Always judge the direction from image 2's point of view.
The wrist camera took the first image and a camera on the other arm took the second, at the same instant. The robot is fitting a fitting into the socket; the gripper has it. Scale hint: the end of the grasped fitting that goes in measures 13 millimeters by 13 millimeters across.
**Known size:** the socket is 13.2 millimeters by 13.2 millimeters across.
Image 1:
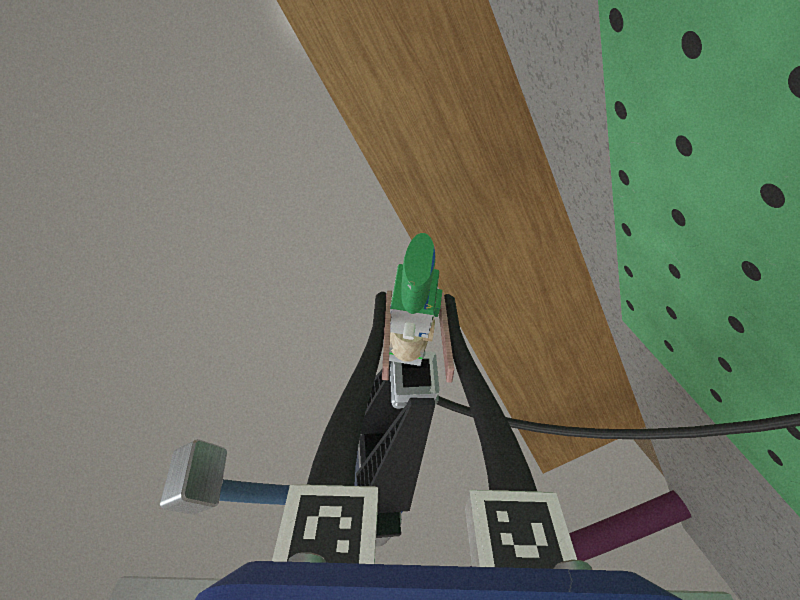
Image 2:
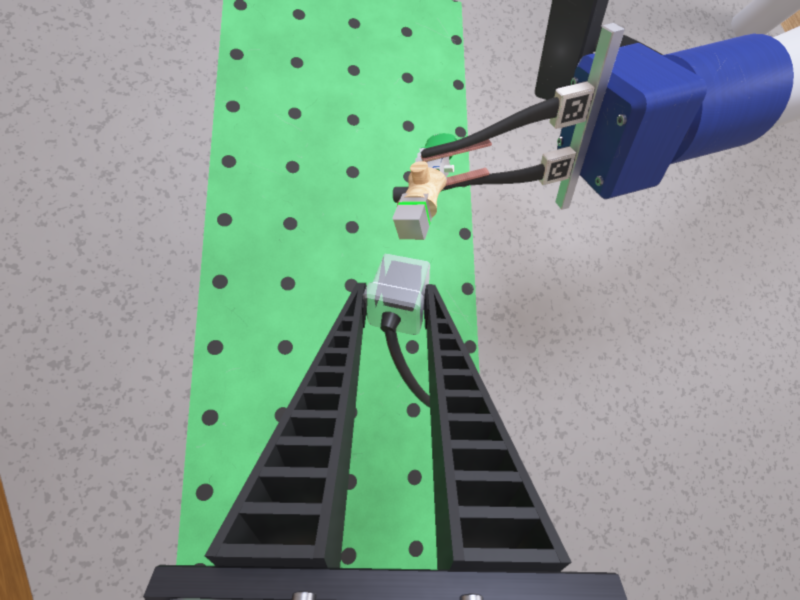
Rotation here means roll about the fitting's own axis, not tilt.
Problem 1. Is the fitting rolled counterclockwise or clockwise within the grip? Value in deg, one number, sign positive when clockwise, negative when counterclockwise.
-7.0

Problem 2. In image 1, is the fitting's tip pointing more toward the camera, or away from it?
away

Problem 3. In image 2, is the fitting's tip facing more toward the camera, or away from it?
toward

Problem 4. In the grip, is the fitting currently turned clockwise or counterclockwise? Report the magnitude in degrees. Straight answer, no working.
7.0° counterclockwise
